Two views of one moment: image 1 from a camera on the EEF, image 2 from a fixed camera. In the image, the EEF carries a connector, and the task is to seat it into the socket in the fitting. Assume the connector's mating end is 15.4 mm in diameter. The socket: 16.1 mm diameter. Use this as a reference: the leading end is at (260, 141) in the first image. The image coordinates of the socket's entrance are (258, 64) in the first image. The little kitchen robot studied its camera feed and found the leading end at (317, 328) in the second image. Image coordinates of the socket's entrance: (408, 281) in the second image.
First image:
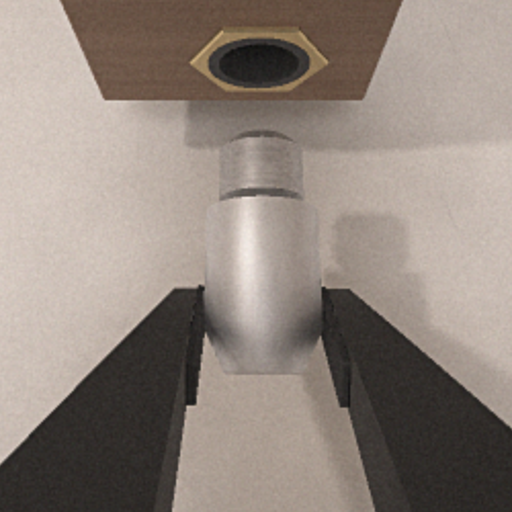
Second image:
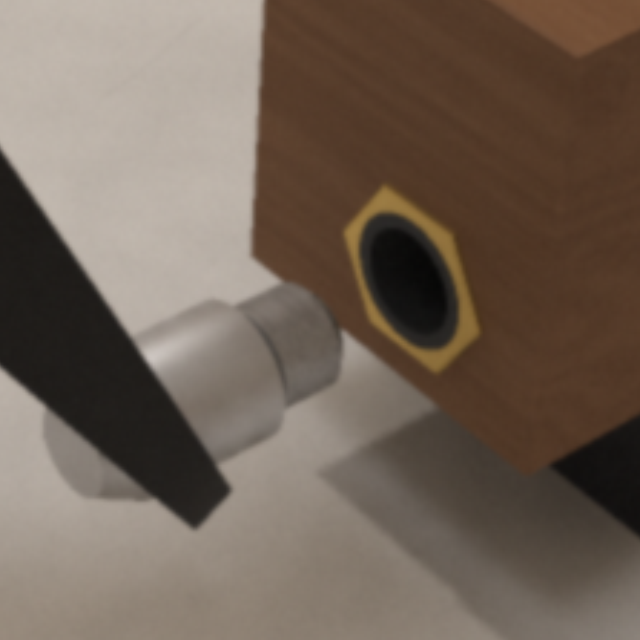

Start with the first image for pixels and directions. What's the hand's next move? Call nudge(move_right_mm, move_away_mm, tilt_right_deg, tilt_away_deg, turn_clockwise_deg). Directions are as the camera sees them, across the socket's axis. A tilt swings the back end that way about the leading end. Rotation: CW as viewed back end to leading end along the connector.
nudge(-0.2, 0.0, 0, 0, 0)
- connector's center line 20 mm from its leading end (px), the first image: (262, 245)
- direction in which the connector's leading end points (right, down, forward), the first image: [0.01, -0.91, 0.41]
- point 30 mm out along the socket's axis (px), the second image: (238, 366)
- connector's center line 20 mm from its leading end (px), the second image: (201, 387)
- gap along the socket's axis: 16.6 mm
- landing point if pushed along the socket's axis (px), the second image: (409, 282)
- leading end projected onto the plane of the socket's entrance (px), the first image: (260, 64)
